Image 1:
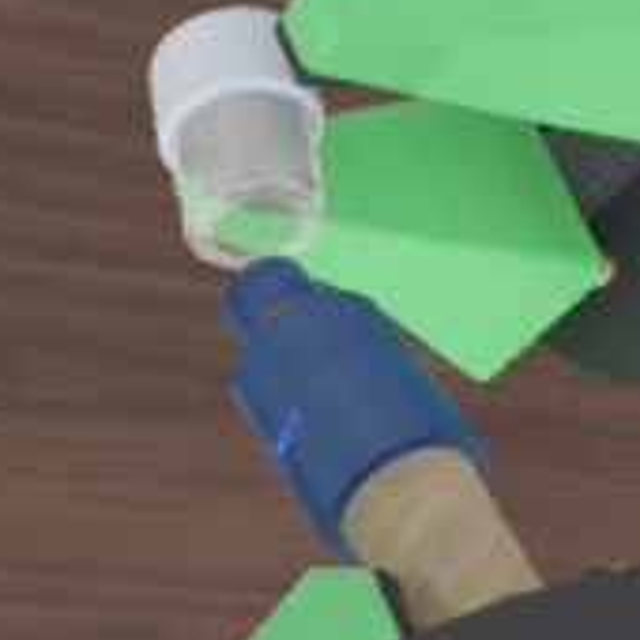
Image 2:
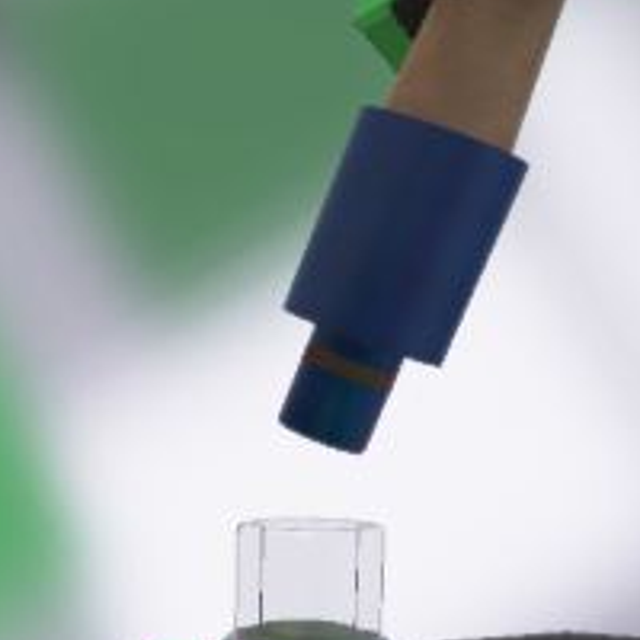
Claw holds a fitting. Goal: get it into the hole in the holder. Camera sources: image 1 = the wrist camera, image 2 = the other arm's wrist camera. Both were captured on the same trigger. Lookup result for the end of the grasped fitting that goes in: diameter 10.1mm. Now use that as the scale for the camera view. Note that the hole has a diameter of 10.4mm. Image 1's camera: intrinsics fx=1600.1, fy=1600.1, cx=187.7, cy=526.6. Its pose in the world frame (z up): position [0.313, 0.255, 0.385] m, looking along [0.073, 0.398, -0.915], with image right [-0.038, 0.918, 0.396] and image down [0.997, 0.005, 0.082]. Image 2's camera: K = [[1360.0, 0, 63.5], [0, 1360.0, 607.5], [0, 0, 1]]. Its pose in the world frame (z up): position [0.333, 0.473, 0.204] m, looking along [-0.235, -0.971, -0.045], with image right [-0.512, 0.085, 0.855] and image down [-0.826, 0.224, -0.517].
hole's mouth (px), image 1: (257, 228)
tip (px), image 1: (263, 290)
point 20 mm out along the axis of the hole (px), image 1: (283, 383)
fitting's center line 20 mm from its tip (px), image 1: (348, 414)
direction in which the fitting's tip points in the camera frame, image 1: [-0.39, -0.70, 0.59]
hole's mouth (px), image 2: (310, 523)
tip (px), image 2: (320, 437)
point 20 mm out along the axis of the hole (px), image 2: (316, 333)
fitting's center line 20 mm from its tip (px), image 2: (395, 255)
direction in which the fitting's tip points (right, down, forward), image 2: [-0.33, 0.89, 0.31]
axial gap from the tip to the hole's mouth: 9.1 mm
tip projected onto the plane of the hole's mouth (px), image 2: (317, 522)
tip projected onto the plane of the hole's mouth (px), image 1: (252, 221)
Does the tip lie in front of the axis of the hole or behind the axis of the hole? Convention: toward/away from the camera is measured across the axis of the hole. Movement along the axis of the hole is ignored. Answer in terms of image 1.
in front
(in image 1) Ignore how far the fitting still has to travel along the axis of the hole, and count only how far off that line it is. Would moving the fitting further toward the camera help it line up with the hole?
No
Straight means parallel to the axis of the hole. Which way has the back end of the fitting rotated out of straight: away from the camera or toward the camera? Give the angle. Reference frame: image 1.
Toward the camera, 11°
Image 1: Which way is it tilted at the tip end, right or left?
left
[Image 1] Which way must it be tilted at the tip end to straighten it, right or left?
right
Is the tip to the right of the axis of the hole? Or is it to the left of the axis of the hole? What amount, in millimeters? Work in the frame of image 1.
0.4 mm left
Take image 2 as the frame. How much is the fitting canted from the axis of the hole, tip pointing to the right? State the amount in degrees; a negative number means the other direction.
-21
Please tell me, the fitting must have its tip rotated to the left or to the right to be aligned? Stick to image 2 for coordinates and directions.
To the right.
